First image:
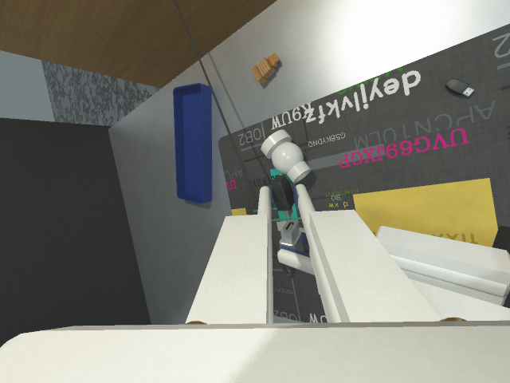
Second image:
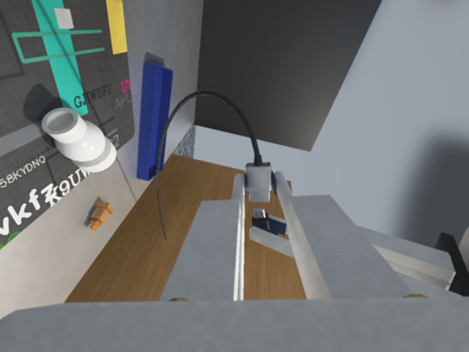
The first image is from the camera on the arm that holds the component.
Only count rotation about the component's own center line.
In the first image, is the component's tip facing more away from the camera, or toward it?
Away
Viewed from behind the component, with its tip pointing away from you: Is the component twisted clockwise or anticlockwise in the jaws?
Clockwise
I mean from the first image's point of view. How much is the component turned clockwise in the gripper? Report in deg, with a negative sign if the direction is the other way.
24
